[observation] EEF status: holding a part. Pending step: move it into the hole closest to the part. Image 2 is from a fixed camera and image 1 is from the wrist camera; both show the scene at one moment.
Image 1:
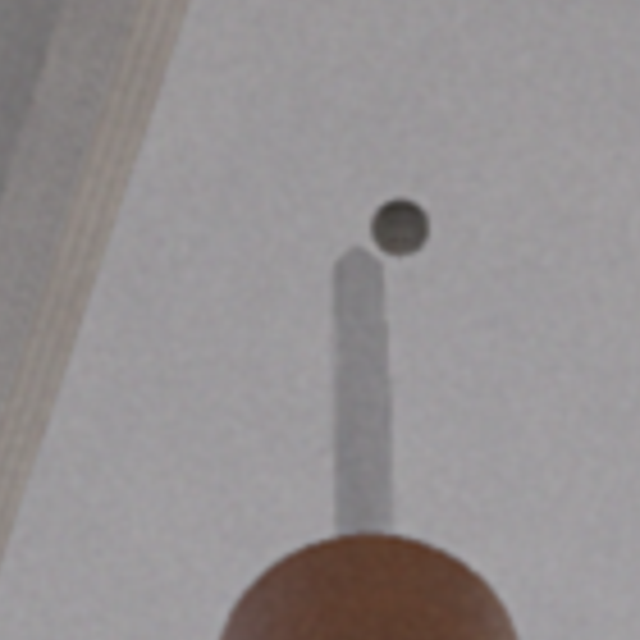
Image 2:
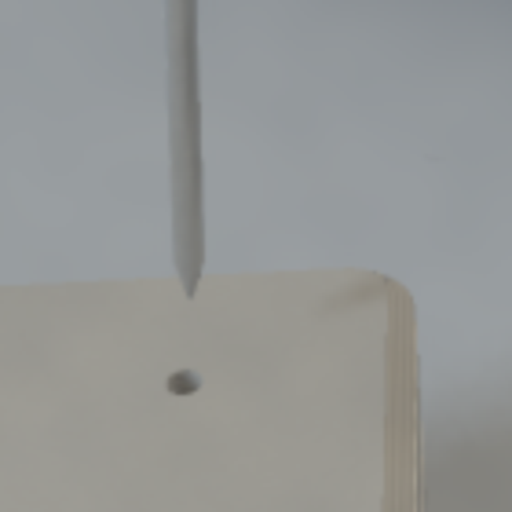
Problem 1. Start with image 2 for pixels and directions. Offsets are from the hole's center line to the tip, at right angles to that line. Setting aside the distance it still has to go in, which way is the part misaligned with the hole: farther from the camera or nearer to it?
Farther

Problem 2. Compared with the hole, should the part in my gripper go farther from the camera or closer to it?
It should go closer to the camera.

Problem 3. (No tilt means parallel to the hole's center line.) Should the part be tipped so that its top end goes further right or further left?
left

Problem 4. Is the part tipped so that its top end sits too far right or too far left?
right

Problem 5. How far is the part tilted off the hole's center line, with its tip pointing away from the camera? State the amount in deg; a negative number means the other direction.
-1

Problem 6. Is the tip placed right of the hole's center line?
Yes

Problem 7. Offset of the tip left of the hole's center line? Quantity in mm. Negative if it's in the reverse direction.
-1

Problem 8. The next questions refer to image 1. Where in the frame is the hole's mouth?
(400, 228)

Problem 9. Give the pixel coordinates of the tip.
(357, 248)

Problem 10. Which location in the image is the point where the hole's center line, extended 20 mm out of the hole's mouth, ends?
(417, 430)

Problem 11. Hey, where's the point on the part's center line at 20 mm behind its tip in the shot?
(362, 435)

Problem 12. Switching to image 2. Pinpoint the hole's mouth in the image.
(184, 382)

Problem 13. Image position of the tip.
(190, 298)

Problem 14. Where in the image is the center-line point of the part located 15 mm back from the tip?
(184, 119)

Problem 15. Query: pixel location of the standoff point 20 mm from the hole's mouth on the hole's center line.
(163, 151)

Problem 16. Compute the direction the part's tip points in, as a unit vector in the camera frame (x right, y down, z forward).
[-0.05, 0.90, 0.43]

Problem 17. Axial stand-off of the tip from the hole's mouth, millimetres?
5 mm

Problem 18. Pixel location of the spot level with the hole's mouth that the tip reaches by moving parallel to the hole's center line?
(195, 359)

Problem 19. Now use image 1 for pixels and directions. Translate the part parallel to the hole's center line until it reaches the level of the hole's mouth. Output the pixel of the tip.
(354, 196)
